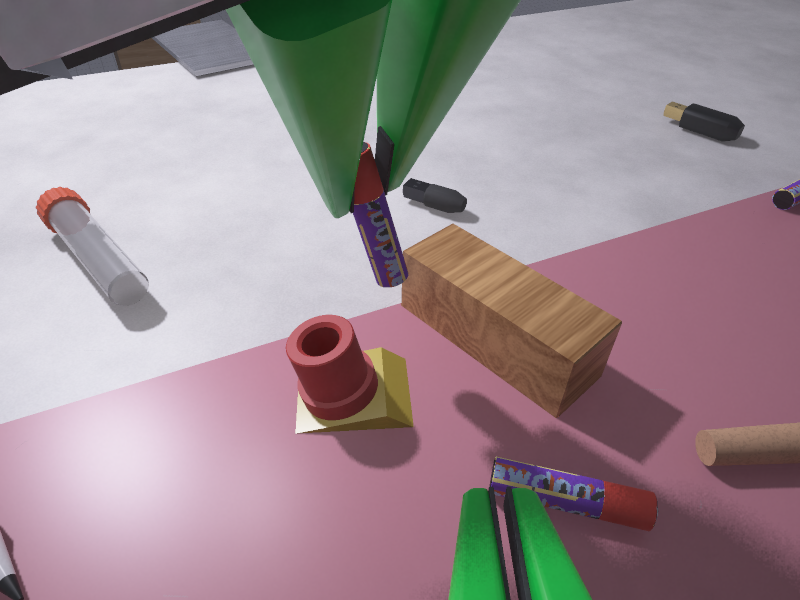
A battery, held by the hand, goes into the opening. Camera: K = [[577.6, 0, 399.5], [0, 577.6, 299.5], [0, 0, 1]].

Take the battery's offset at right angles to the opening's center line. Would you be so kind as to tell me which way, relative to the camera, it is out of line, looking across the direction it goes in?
Away from the camera
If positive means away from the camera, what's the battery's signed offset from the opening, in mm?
+11 mm
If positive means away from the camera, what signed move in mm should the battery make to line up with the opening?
-11 mm
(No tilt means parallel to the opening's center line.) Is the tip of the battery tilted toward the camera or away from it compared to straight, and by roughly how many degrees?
Toward the camera, 5.5°
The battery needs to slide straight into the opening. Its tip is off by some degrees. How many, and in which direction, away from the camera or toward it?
5.5 degrees, toward the camera.
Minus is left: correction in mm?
-27 mm
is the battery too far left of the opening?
no
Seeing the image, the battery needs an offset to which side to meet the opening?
The left
